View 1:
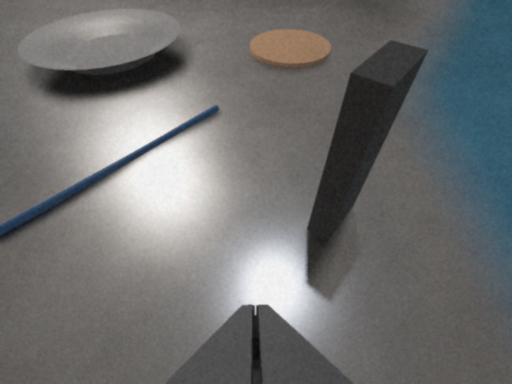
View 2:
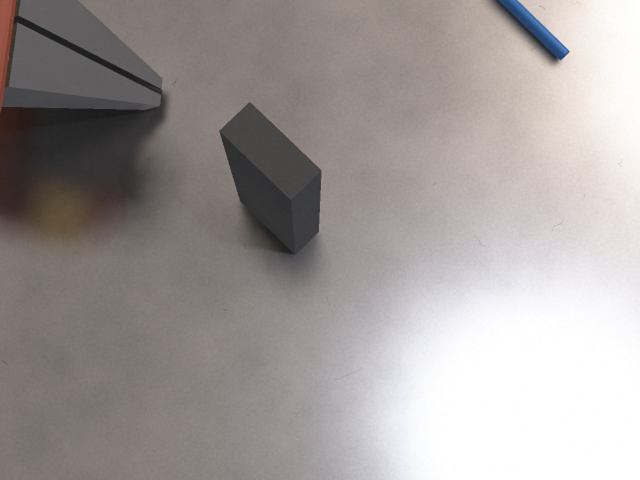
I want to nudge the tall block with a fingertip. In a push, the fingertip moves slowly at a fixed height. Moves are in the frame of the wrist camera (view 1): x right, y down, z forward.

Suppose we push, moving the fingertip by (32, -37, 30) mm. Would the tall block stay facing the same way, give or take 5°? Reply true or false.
false

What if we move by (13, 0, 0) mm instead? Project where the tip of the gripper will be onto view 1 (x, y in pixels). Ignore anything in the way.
(283, 313)

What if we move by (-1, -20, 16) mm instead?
(254, 259)
